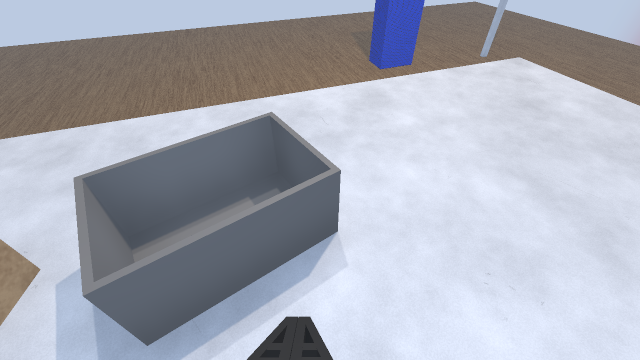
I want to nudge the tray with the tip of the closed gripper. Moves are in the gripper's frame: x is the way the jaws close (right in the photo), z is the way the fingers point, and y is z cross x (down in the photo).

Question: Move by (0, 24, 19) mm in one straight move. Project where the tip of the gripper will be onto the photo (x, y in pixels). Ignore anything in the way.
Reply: (302, 350)

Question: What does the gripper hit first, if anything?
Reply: Nothing

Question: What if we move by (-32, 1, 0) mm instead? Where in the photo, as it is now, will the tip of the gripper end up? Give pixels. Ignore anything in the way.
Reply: (219, 328)

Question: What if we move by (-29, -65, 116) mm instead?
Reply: (273, 161)
